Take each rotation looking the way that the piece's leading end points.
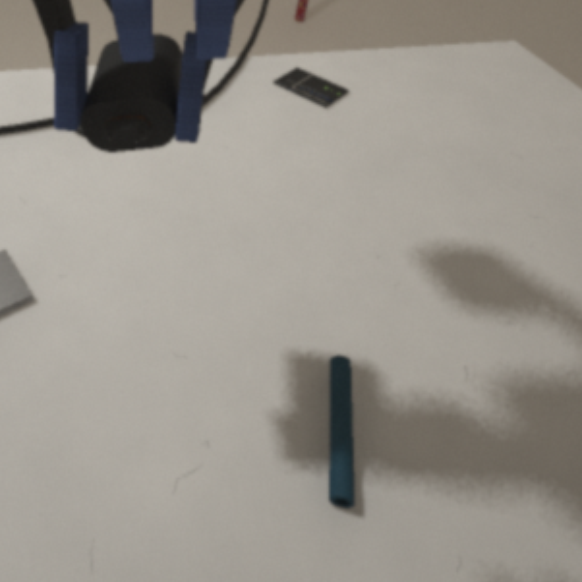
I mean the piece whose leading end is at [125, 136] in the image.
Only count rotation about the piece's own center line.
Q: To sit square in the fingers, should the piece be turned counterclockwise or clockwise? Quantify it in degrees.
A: counterclockwise, 15 degrees
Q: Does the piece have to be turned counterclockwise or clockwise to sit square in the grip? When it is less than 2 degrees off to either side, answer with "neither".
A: counterclockwise
